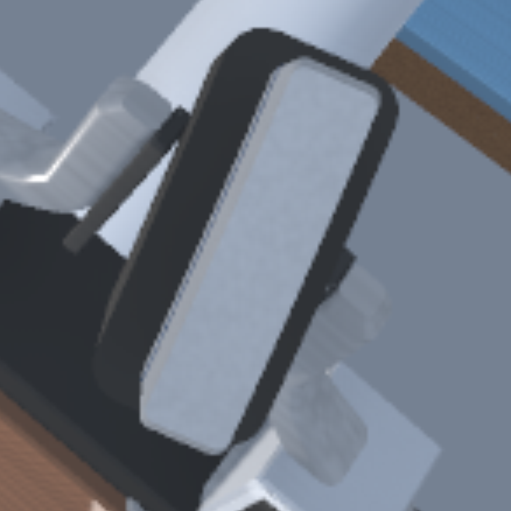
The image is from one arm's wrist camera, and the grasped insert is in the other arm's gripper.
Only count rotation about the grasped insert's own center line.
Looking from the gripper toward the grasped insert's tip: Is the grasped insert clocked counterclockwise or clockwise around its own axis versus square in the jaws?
Clockwise
